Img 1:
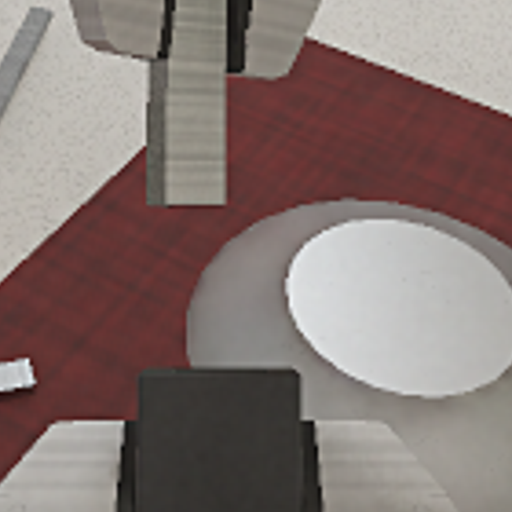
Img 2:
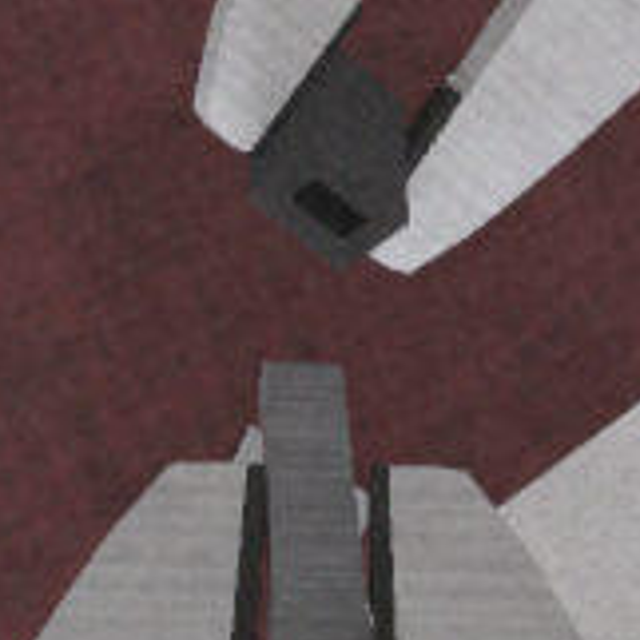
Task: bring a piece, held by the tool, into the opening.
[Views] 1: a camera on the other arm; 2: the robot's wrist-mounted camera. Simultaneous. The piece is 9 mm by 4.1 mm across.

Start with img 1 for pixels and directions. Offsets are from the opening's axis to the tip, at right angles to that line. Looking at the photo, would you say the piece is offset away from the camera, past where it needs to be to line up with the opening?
Yes
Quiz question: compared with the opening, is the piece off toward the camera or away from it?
Away from it
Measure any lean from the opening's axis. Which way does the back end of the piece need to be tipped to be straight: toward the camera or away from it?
The back end needs to be tipped away from the camera.
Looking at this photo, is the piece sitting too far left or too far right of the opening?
It's sitting too far left.
